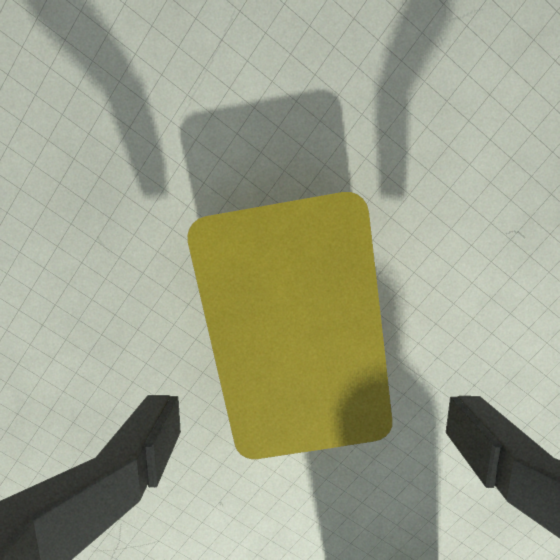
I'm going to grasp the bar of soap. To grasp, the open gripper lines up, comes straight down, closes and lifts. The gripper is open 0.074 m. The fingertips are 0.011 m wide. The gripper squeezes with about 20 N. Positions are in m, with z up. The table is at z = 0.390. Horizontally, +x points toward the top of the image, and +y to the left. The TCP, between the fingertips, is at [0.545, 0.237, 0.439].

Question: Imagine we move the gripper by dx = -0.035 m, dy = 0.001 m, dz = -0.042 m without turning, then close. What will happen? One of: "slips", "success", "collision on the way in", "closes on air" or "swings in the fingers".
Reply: slips
